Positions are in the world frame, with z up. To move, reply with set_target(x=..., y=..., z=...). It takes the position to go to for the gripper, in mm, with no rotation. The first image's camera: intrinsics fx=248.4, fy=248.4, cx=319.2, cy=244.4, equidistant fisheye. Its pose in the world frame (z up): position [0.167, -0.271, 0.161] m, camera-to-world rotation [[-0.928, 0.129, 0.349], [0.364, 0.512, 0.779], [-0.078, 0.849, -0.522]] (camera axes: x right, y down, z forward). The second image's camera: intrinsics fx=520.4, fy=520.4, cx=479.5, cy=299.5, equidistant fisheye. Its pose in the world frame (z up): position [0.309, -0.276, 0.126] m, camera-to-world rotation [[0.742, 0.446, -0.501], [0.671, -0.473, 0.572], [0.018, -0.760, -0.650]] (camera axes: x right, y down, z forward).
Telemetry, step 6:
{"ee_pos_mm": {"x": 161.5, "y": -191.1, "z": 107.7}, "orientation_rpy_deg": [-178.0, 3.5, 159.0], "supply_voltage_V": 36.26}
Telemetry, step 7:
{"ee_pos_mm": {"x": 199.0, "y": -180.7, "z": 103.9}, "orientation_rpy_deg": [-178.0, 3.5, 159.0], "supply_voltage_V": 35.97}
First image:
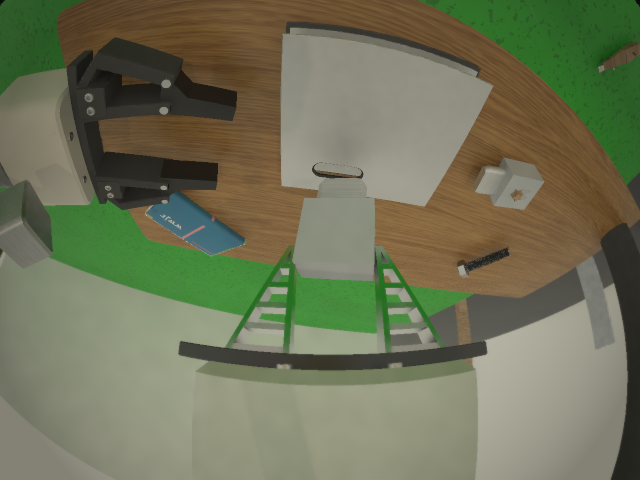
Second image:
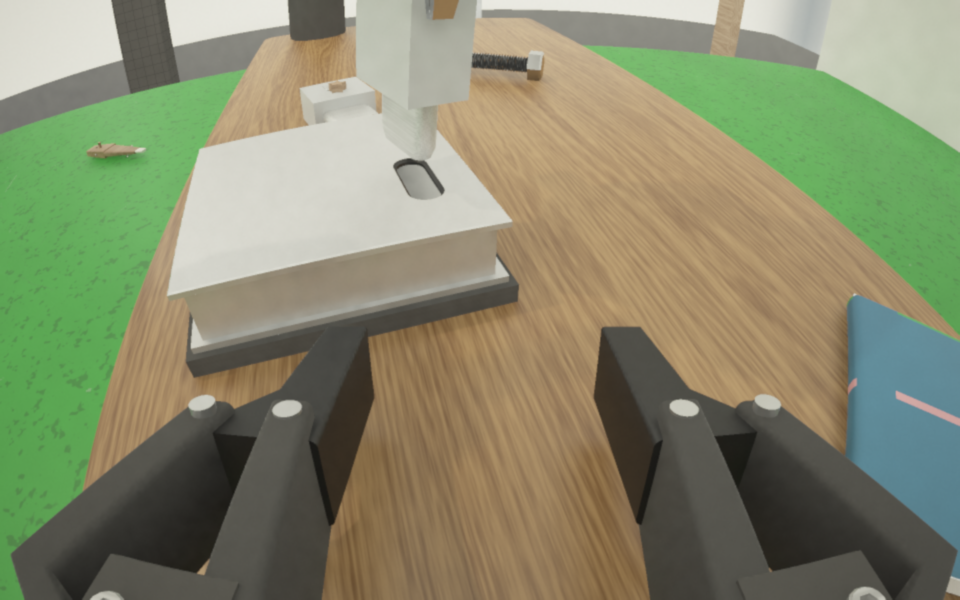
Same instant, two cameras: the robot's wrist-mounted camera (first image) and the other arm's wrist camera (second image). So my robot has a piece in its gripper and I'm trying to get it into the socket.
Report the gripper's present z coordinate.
103.9
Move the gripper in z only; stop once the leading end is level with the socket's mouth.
set_target(x=199.0, y=-180.7, z=94.1)
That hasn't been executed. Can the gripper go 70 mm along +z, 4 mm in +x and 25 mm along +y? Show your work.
Now at {"x": 199.0, "y": -180.7, "z": 103.9}
Move by {"x": 4.0, "y": 25.0, "z": 70.0}
x: 199.0 + 4.0 = 203.0
y: -180.7 + 25.0 = -155.7
z: 103.9 + 70.0 = 173.9
So: set_target(x=203.0, y=-155.7, z=173.9)
